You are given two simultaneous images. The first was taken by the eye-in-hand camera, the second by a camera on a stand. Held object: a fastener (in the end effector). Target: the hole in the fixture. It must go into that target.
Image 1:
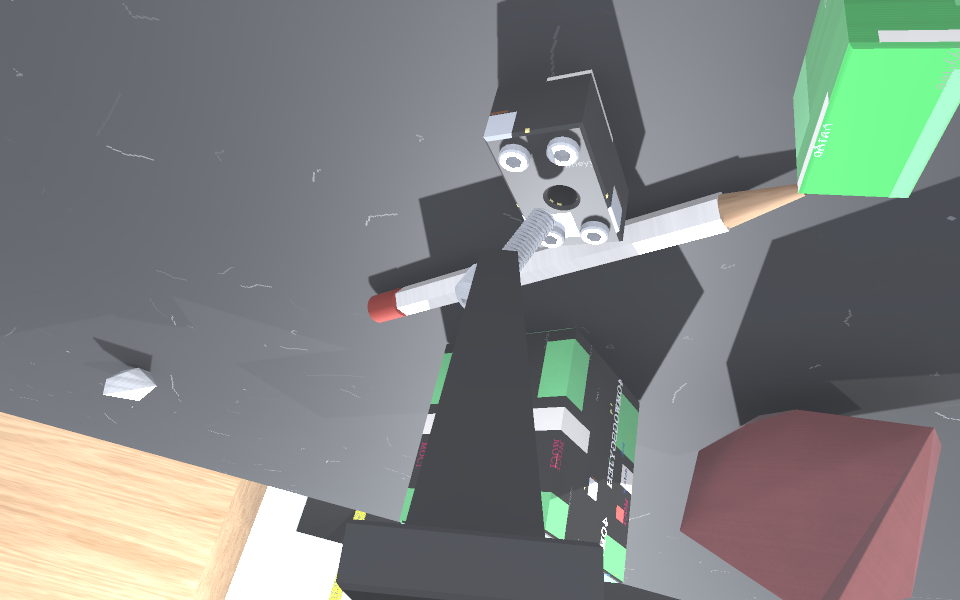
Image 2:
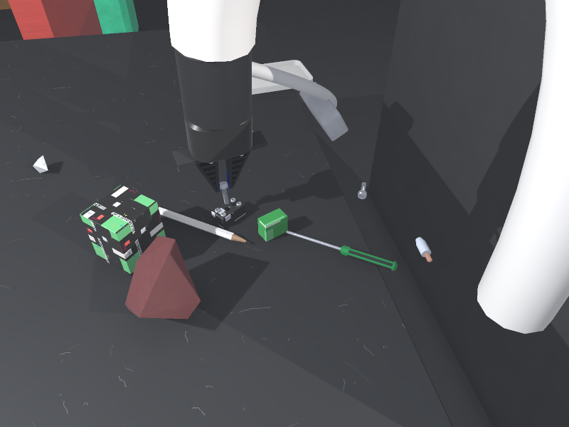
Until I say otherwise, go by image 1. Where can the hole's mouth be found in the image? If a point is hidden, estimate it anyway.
(561, 198)

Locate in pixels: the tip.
(544, 217)

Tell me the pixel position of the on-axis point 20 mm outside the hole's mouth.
(547, 271)

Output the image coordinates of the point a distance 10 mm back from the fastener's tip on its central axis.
(520, 248)

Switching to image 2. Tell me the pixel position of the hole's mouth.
(228, 208)

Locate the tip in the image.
(226, 203)

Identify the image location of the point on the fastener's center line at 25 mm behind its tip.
(222, 184)

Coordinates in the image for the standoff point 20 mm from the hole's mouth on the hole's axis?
(226, 196)

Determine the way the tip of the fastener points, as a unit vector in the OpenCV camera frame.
[0.14, 0.91, 0.39]

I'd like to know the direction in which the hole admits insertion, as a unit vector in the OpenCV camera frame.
[0.00, 0.74, 0.67]

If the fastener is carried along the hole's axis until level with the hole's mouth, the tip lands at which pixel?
(227, 206)

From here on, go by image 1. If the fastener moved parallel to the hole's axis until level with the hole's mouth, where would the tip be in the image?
(548, 195)

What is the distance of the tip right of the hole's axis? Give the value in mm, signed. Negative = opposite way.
-2.9

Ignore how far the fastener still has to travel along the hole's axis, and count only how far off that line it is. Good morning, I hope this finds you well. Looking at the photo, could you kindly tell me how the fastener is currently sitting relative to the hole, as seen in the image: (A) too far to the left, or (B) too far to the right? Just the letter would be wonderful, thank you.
A

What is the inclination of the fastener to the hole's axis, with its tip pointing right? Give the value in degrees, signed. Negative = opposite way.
21

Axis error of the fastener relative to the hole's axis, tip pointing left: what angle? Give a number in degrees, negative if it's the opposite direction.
-21
